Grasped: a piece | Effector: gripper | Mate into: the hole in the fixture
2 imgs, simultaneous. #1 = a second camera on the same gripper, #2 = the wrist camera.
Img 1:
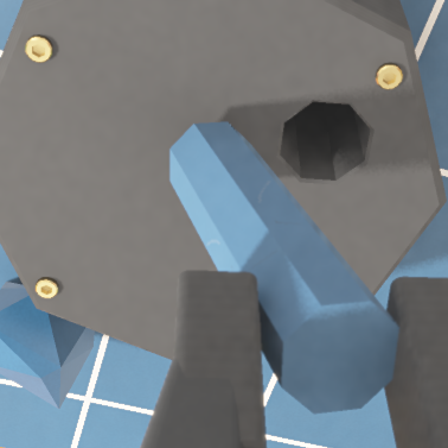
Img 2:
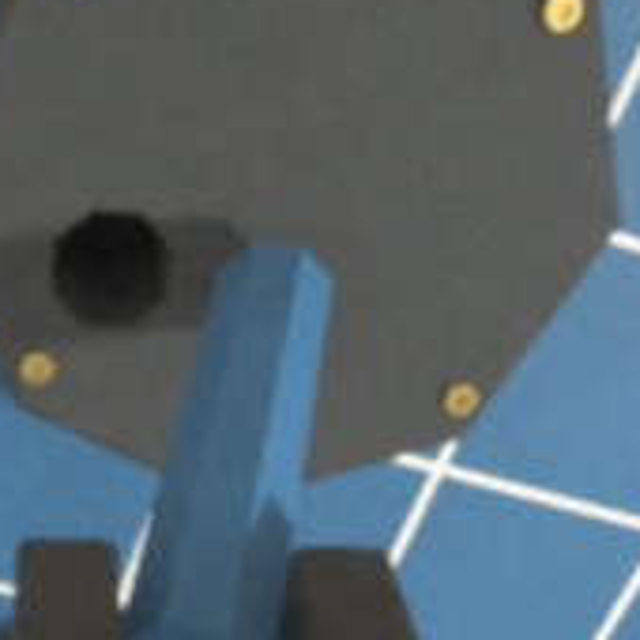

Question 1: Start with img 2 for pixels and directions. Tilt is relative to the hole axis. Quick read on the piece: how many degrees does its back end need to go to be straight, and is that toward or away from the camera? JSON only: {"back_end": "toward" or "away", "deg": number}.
{"back_end": "toward", "deg": 7}
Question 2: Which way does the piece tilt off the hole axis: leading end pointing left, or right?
right
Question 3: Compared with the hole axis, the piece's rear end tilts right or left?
left
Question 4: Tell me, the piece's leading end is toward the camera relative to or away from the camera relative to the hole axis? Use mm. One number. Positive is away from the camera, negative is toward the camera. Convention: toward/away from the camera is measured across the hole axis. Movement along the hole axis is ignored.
7.1
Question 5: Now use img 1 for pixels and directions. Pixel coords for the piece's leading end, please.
(210, 162)
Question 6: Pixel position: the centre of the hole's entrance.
(325, 143)
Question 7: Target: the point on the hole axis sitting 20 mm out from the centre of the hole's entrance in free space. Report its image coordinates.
(333, 196)
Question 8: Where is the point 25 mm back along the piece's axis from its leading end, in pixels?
(241, 209)
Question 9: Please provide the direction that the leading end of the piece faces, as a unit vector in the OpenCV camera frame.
[-0.23, -0.46, 0.86]
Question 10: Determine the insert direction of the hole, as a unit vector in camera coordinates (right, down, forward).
[0.00, -0.63, 0.78]
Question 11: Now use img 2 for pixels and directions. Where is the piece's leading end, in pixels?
(273, 294)
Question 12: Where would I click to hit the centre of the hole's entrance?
(111, 271)
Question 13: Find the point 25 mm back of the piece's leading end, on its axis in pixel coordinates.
(251, 391)
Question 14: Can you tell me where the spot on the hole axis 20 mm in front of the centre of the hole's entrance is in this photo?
(116, 319)
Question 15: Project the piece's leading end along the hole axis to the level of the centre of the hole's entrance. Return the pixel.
(265, 274)
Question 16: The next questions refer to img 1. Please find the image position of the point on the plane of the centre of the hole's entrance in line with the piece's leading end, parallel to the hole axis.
(210, 140)
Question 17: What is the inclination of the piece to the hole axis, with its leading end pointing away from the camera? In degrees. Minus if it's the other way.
10
